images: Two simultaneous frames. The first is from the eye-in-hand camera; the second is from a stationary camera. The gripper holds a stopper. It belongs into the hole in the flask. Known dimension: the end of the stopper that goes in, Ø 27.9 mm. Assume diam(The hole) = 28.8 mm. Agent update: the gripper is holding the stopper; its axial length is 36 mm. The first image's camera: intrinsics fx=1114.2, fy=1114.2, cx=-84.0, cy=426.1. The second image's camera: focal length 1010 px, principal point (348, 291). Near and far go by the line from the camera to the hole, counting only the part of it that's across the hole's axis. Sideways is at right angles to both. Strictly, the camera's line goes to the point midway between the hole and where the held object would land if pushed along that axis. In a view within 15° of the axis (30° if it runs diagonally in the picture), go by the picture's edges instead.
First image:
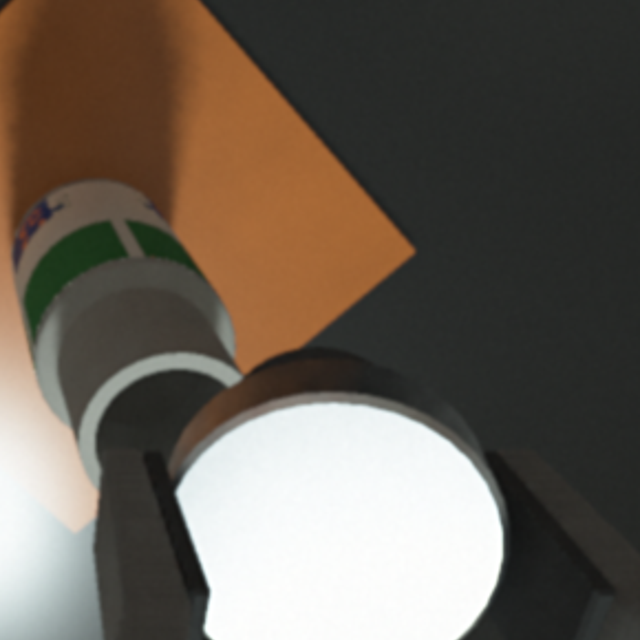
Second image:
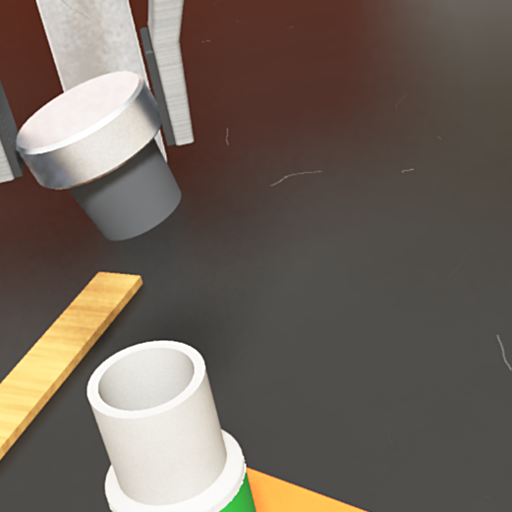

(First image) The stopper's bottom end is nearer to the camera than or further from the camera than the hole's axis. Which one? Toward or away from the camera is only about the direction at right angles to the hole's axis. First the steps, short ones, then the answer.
The first image: leading end at (312, 429), hole at (170, 438)
The second image: leading end at (141, 212), hole at (146, 377)
Let g be the gap along the axis, d the offset away from the first image's camera, and s the offset to the right in the first image
s ≈ 20.5 mm
In the first image it looks 6.8 mm out along the axis: 0.5 g + 0.86 d - 0.08 s = 6.8
In the second image it looks 46.4 mm out along the axis: 0.8 g - 0.55 d + 0.26 s = 46.4
Solving: g = 41.5 mm, d = -14.3 mm
Final answer: Nearer
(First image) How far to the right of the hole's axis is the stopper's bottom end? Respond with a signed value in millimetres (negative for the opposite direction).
20.5
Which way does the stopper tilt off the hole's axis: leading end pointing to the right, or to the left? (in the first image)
Right
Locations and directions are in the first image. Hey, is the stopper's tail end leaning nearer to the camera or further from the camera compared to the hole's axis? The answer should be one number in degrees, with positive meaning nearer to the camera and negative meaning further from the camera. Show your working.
Leading end at (312, 429)
30 mm back along its center line: (323, 526)
If it were straight, that would be at (390, 540)
The difference has a component of 35.1 px nearer to the camera
At about 6.66 px/mm, that's 35.1 / 6.66 = 5.3 mm
Its tail end leans asin(5.3 / 30) = 10° that way, so its leading end points further from the camera
Final answer: 10
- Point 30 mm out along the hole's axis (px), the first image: (208, 521)
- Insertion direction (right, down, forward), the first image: [0.00, -0.45, 0.89]
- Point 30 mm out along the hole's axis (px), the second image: (121, 295)
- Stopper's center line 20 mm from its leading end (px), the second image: (106, 156)
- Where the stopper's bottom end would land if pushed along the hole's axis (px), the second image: (172, 326)
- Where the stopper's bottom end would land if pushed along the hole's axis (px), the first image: (238, 324)
